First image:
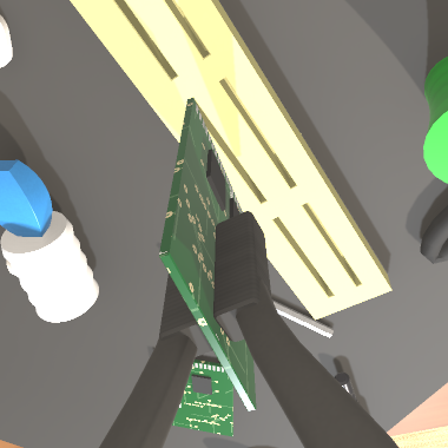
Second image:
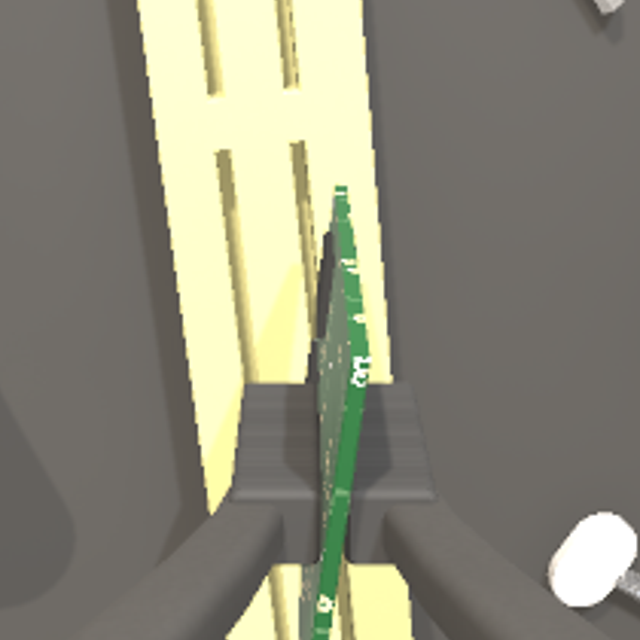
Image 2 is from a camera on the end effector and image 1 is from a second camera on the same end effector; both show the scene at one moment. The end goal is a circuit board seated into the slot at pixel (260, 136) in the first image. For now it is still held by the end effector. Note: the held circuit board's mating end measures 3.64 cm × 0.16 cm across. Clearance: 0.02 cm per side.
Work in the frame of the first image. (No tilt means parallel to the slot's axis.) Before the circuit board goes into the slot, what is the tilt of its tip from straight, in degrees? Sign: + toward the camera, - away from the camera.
-2°
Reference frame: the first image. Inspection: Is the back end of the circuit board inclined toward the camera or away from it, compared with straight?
The back end is inclined 2° toward the camera.
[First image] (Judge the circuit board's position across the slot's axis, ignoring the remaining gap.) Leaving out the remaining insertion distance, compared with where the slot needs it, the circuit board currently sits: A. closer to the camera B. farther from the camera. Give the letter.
B
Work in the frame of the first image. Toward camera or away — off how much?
3.7 mm away from the camera.
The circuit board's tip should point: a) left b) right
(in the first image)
b
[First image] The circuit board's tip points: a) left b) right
a
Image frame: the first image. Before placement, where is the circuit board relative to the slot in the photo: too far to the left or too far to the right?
It's too far to the left.
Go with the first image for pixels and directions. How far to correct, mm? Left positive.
-10.2 mm
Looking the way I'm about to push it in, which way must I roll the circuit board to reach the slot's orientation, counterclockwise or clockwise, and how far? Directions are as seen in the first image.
Counterclockwise, 13°.
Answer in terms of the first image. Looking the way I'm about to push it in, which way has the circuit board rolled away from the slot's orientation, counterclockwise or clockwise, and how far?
Clockwise, 13°.
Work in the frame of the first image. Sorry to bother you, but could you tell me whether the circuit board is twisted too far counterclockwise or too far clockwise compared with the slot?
Clockwise
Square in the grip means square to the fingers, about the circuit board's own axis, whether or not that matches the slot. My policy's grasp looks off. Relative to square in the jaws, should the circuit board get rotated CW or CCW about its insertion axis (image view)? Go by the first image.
CCW
